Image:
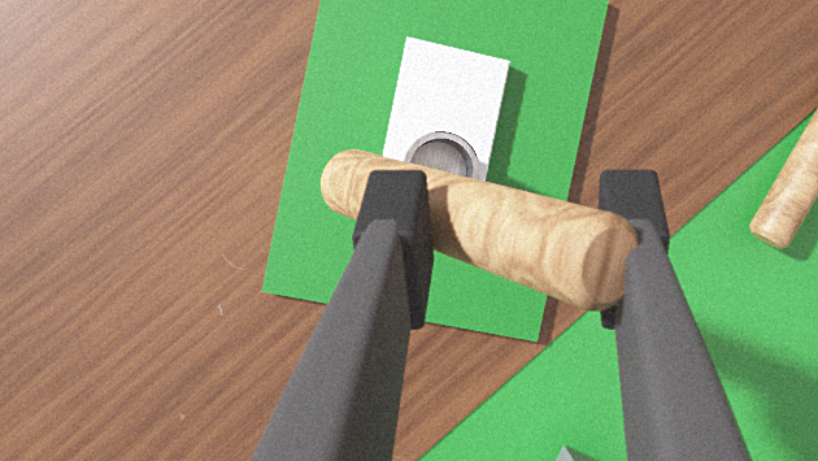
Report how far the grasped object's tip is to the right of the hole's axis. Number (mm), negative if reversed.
-22

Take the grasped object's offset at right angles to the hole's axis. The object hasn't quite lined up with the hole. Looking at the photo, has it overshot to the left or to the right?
It has overshot to the left.

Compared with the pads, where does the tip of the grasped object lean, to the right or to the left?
Left
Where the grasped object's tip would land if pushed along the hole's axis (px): x=354, y=181
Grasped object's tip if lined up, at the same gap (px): x=446, y=168
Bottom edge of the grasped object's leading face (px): x=347, y=206
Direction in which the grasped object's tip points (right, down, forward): [-0.61, -0.18, 0.77]

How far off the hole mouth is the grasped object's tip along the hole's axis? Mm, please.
Hard to tell when looking along the axis: about 16 to 39 mm. A look from the side would settle it.

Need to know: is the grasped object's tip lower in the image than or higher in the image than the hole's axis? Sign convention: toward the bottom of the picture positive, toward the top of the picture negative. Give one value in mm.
+3

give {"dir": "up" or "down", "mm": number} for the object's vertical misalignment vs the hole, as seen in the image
{"dir": "down", "mm": 3}
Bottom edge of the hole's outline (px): x=441, y=201

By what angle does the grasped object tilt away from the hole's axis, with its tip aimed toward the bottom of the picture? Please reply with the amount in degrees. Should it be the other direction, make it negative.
-8

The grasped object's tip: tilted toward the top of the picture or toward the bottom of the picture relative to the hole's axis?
Up
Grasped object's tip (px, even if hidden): x=348, y=181

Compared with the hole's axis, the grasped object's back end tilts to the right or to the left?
Right

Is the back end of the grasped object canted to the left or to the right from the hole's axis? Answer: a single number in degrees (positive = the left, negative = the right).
-29
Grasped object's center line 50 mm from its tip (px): x=473, y=221
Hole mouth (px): x=441, y=170
